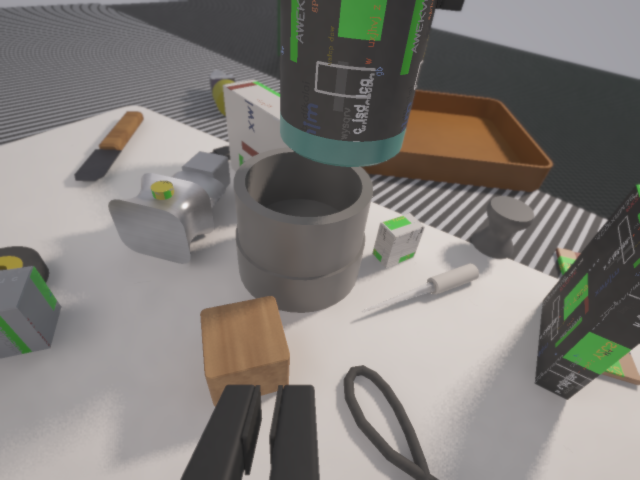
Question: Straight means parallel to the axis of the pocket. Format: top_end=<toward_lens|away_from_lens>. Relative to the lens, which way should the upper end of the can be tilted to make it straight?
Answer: top_end=toward_lens
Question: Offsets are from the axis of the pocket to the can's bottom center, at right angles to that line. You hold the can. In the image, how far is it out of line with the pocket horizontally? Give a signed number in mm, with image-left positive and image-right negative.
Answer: -17.4 mm
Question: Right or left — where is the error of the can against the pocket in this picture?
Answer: Right
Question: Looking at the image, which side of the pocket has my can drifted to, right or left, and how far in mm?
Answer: Right, 17.4 mm
